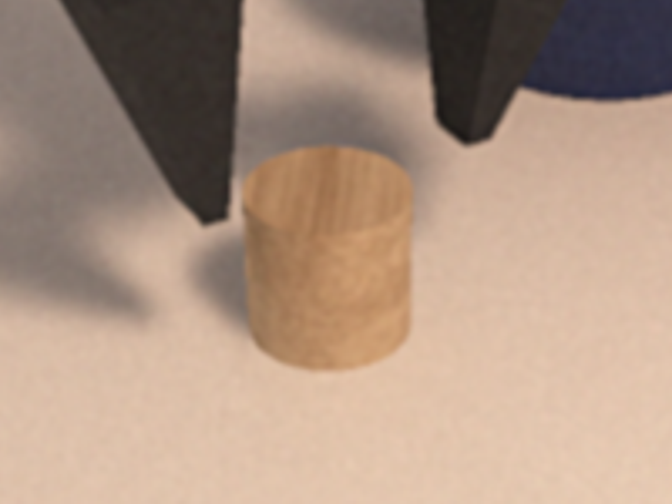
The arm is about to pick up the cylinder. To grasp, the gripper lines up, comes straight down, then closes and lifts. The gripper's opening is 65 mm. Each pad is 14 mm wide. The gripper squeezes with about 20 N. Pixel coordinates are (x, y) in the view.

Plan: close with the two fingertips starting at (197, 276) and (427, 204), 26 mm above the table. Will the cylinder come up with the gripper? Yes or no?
Yes
